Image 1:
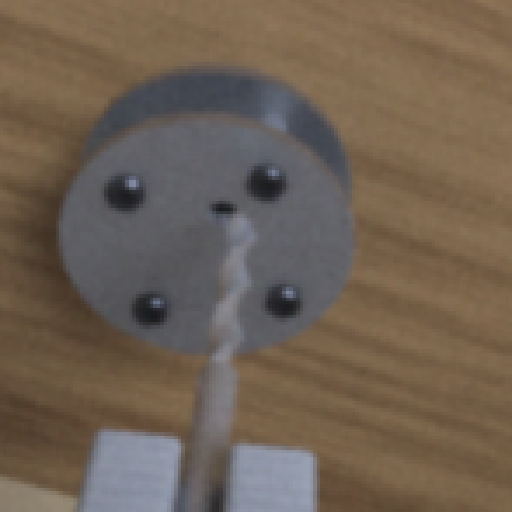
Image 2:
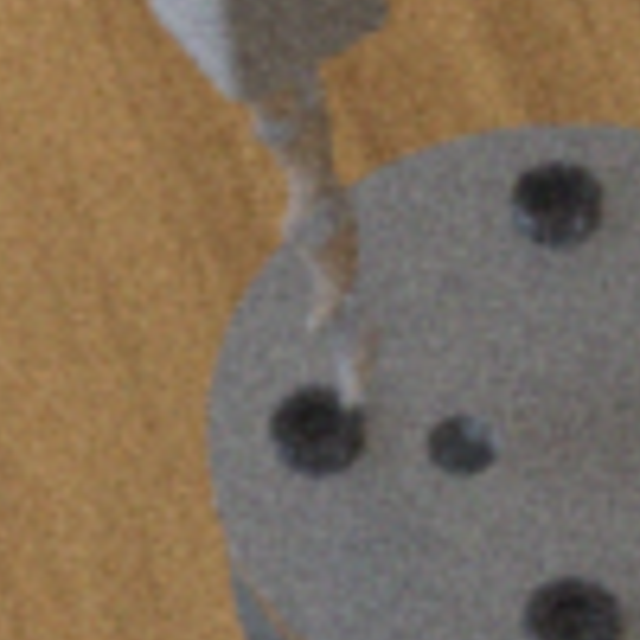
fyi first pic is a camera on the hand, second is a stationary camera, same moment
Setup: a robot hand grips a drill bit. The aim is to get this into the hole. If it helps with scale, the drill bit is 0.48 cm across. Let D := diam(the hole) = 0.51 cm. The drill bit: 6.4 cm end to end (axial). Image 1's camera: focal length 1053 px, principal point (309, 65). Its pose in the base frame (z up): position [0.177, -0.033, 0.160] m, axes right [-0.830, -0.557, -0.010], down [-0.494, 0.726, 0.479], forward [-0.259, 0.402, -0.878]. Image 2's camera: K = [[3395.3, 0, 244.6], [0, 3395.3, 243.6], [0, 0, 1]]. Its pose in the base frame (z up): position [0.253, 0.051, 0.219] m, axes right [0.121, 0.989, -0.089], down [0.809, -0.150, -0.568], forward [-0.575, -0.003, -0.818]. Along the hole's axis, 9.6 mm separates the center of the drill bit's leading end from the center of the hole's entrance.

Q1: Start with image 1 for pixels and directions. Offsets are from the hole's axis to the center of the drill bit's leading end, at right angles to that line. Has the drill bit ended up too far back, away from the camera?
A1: No

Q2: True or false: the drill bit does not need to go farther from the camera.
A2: False

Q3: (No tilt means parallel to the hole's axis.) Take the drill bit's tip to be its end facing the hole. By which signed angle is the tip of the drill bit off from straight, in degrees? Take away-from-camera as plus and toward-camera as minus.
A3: +6°

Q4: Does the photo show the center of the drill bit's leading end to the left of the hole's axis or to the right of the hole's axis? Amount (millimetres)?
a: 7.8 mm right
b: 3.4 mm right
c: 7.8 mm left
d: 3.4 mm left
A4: b

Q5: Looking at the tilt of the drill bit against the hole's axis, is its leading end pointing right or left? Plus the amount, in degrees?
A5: Right, 2 deg

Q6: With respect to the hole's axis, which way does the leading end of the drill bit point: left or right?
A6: Right

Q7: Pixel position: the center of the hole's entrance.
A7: (222, 213)

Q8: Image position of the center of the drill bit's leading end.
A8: (242, 224)

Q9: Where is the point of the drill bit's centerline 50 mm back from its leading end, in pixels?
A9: (205, 460)

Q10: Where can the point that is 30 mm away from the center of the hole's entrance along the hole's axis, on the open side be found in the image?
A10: (205, 342)

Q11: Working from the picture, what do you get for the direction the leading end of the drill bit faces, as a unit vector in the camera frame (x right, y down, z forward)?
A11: [0.02, -0.39, 0.92]

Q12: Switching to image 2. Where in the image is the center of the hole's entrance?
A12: (463, 444)

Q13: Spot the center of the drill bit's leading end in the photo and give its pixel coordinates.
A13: (359, 377)

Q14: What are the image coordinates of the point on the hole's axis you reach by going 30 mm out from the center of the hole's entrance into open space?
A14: (445, 191)

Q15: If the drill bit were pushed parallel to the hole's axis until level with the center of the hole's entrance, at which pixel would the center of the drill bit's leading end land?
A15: (367, 452)

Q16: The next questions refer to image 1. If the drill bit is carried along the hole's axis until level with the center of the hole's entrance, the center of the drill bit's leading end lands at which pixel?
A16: (246, 188)

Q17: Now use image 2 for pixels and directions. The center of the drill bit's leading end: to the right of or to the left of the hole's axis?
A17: Left

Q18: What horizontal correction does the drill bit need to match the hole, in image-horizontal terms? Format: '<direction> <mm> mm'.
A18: right 6.6 mm
